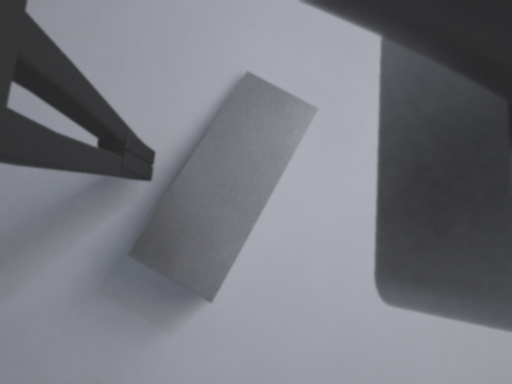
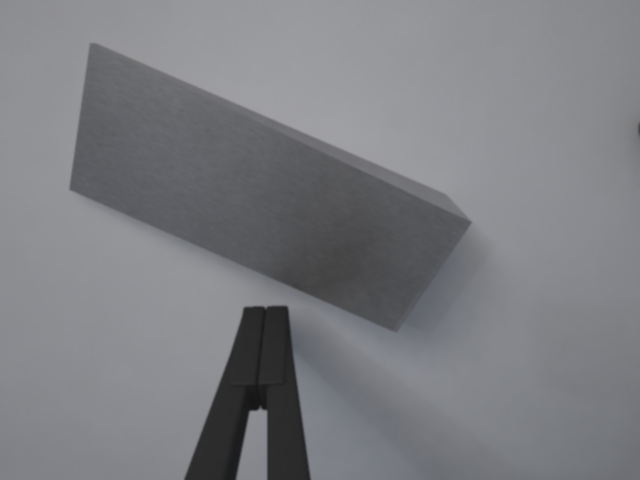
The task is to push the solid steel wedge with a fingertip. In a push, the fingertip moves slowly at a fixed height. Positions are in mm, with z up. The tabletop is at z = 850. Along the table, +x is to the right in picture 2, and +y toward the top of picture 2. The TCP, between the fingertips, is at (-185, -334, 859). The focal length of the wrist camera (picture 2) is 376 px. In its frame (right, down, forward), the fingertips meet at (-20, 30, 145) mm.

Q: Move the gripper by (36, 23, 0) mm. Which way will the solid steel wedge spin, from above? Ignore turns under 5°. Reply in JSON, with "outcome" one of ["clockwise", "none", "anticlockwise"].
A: {"outcome": "anticlockwise"}

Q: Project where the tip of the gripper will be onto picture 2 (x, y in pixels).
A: (363, 266)

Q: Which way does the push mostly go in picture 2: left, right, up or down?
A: right

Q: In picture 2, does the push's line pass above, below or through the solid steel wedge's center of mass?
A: Below it
